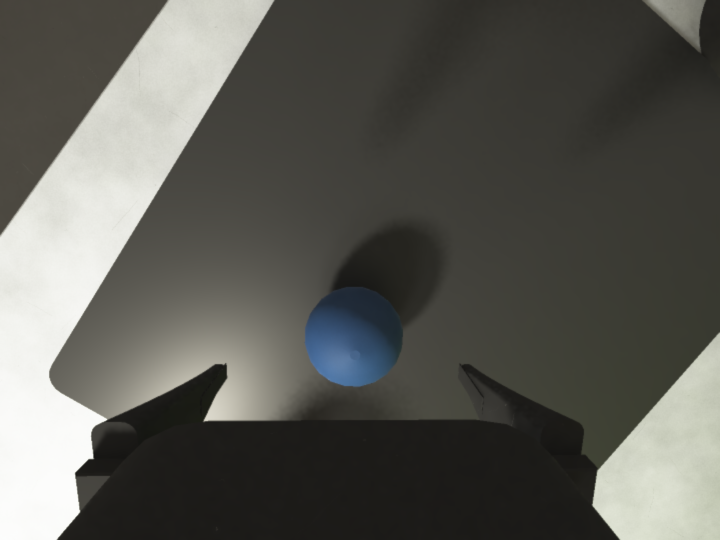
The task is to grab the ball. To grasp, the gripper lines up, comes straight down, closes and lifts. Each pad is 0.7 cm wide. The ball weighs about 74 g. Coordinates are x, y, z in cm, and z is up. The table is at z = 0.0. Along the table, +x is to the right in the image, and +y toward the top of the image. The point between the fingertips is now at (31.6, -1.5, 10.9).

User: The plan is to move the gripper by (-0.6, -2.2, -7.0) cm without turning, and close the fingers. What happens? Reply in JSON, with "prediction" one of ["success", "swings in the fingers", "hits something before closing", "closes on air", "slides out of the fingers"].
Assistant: {"prediction": "success"}

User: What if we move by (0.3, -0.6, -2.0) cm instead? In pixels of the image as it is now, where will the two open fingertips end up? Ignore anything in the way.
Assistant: (246, 363) and (451, 363)

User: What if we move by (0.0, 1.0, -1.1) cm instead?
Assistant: (233, 337) and (452, 338)

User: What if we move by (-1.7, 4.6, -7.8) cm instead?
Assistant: (233, 242) and (397, 244)

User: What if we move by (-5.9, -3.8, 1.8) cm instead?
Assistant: (65, 484) and (321, 481)
